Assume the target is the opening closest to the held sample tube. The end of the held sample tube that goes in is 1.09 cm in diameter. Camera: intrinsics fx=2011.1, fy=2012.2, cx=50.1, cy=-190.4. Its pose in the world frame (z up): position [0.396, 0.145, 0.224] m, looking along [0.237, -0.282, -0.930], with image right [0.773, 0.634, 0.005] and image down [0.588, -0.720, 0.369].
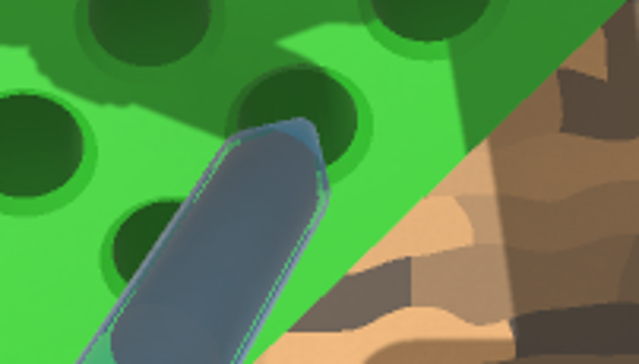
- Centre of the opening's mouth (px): (299, 129)
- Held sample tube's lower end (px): (302, 130)
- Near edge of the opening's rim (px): (287, 77)
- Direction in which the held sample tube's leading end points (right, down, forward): [0.39, -0.33, 0.86]
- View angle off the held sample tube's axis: 33 deg
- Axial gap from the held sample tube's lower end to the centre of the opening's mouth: 2.4 mm
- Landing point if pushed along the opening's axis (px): (299, 117)
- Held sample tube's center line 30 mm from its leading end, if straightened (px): (347, 323)
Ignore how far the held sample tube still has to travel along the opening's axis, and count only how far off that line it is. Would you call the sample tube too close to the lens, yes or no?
Yes
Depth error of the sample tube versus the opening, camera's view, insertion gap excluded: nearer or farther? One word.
nearer
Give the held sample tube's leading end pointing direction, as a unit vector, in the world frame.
[0.31, 0.25, -0.92]
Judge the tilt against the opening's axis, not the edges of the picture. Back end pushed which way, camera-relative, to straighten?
Away from the camera.
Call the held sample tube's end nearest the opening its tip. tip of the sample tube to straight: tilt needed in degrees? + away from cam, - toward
-6°
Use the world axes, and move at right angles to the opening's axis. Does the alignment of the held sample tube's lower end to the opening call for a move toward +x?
Yes
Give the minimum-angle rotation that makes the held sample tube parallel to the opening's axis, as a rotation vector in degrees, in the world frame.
[-15, 18, 0]
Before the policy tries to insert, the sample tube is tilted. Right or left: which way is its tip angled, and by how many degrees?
Right, 23 degrees
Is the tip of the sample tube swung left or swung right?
It's swung right.
